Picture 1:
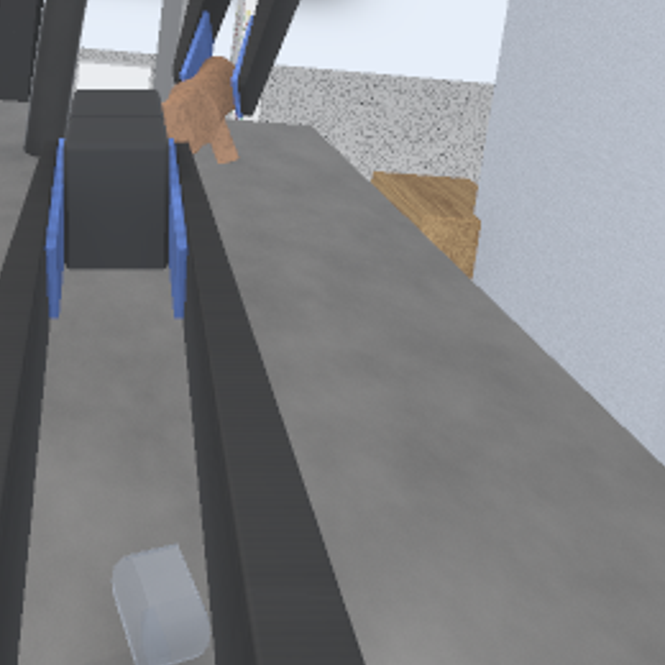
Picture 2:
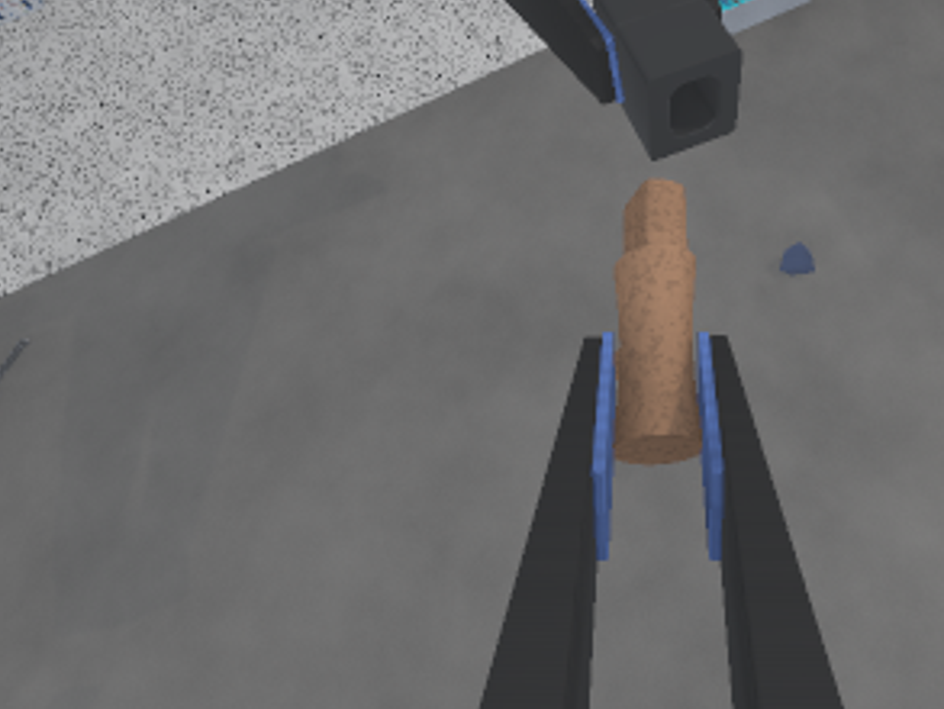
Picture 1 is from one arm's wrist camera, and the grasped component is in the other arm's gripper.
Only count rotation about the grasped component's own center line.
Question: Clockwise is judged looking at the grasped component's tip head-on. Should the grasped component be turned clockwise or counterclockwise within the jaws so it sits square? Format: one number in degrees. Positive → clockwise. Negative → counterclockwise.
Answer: 23

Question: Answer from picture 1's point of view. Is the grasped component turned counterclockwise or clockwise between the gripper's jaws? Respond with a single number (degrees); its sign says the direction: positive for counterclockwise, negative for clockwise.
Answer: 23

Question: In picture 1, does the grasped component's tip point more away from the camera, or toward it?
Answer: toward

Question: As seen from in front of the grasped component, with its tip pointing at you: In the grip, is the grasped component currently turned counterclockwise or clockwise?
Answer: counterclockwise

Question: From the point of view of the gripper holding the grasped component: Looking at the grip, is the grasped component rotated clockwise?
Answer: yes
